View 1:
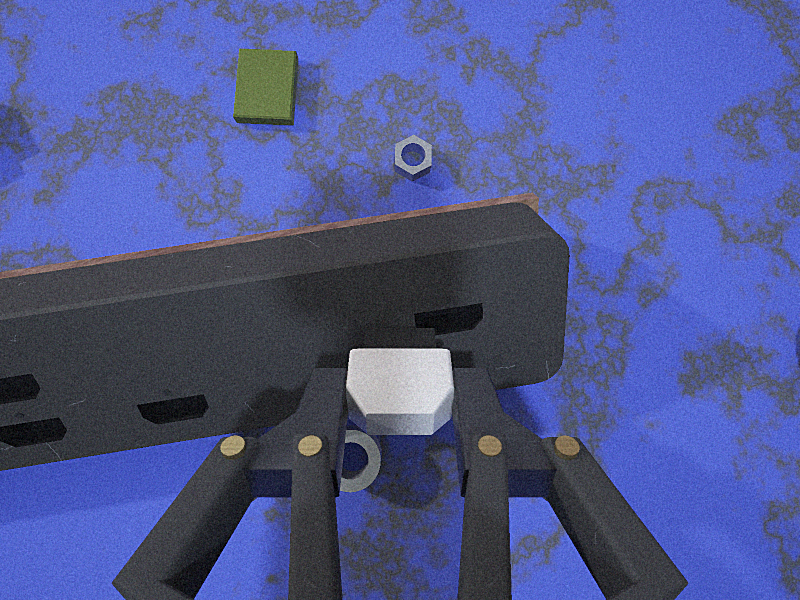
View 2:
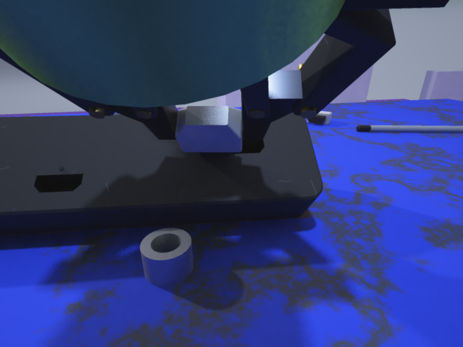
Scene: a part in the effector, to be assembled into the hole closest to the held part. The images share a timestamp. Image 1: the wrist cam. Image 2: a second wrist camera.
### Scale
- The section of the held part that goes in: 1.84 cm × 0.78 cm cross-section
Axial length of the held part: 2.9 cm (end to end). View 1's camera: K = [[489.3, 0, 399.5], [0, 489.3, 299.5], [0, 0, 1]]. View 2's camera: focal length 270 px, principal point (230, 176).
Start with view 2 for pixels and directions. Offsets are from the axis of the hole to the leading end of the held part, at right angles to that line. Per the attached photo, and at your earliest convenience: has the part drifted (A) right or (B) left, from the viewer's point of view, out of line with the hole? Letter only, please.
B
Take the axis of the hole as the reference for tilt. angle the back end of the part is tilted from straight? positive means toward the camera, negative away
+10°
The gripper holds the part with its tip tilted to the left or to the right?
The tip is tilted to the right.
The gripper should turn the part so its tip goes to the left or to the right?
So the tip goes to the left.
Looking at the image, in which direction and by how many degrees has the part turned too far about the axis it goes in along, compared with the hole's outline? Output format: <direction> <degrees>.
clockwise 6
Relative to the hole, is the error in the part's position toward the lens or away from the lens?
Toward the lens
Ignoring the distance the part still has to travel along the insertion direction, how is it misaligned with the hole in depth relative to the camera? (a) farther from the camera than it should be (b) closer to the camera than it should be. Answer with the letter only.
b
